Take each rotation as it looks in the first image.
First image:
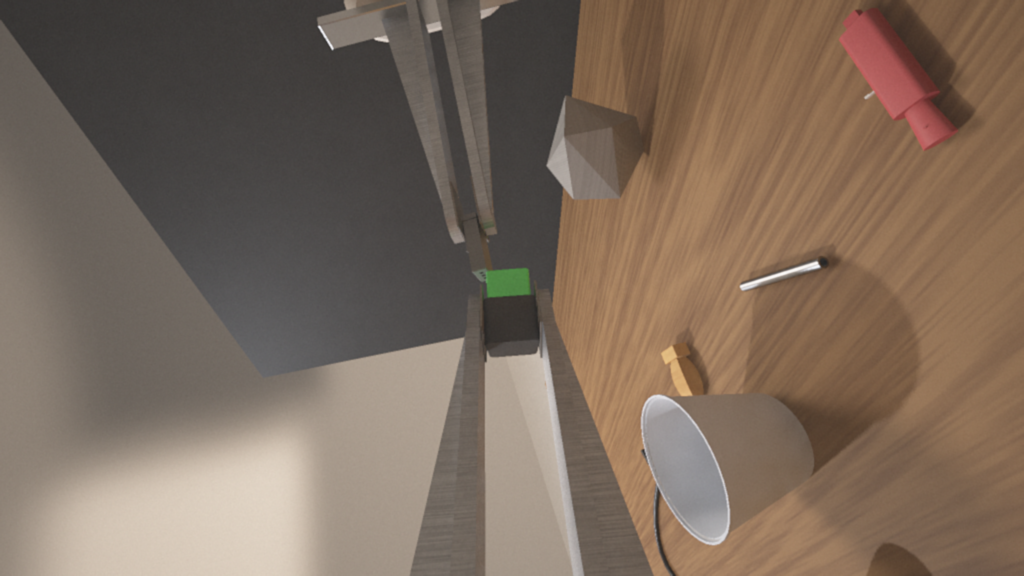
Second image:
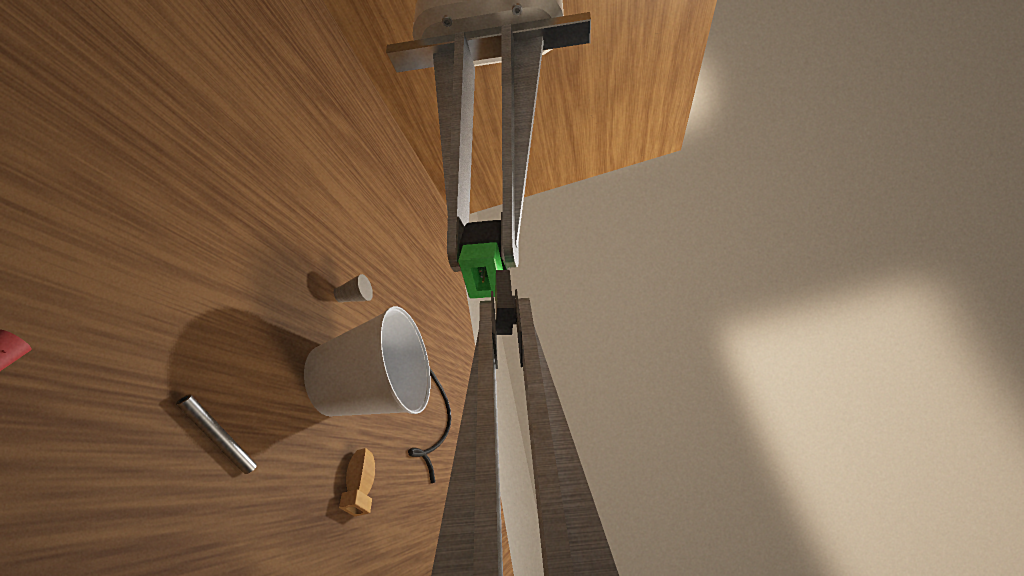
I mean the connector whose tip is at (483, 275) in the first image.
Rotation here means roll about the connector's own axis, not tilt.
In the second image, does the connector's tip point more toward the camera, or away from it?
Away
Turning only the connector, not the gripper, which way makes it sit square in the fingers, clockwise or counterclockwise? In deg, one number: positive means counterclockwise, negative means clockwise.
-6
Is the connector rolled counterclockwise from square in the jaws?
Yes
